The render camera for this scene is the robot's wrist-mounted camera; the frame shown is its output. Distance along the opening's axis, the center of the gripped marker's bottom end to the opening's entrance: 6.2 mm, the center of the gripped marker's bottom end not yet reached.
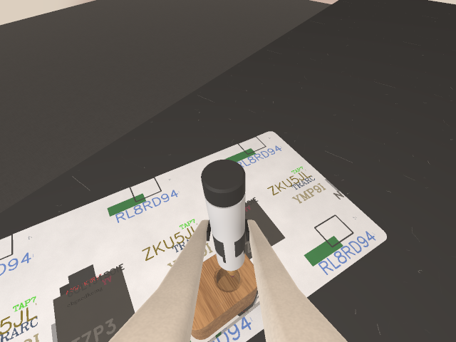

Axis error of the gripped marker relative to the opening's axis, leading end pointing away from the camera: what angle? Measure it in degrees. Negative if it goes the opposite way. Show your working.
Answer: Leading end at x=232, y=276
50 mm back along its center line: x=230, y=247
If it were straight, that would be at x=233, y=247
The difference has a component of 0.3 px towards the camera
At about 1.56 px/mm, that's 0.3 / 1.56 = 0.2 mm
Its back end leans asin(0.2 / 50) = 0° that way
Answer: 0

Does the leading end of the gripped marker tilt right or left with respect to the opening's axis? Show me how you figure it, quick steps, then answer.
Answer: Leading end at x=232, y=276
50 mm back along its center line: x=230, y=247
If it were straight, that would be at x=233, y=247
The difference has a component of 3.9 px left
At about 1.65 px/mm, that's 3.9 / 1.65 = 2.4 mm
Its back end leans asin(2.4 / 50) = 3° that way, so its leading end points right
Answer: Right

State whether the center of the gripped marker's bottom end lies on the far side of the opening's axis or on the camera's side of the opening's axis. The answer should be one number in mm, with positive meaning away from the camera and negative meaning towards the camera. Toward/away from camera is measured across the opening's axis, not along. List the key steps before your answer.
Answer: Leading end at x=232, y=276, opening at x=228, y=277
Gap along the axis ≈ 6.2 mm
Pushed straight in, it lands at x=232, y=279
Its miss has a component of 2.0 px towards the camera
Scale that way ≈ 1.33 px/mm
Offset = 2.0 / 1.33 = 1.5 mm
Answer: -1.5
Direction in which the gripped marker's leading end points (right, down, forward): [0.05, 0.66, 0.75]
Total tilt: 3°
